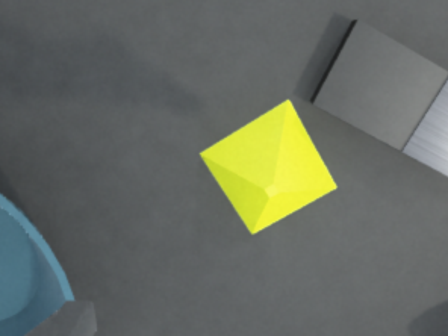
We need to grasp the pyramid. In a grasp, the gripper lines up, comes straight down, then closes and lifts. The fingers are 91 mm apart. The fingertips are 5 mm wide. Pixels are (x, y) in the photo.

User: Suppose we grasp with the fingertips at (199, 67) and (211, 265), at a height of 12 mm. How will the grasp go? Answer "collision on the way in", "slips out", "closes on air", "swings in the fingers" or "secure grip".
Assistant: closes on air
